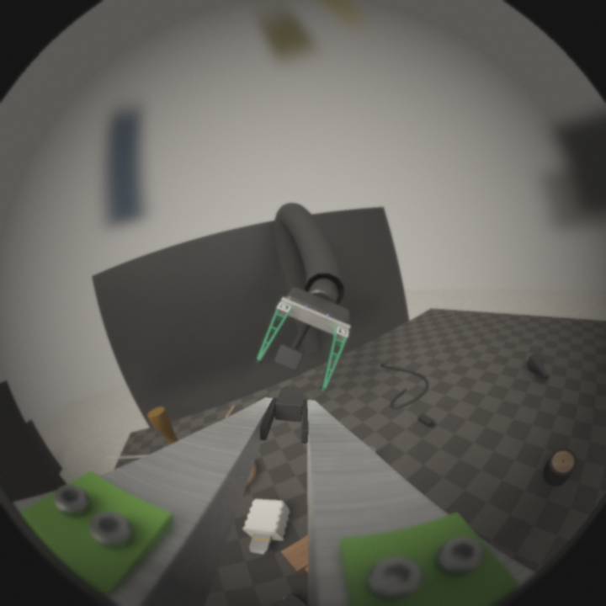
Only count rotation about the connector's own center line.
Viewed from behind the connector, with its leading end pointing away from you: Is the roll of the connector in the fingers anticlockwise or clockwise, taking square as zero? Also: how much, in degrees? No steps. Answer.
2 deg clockwise
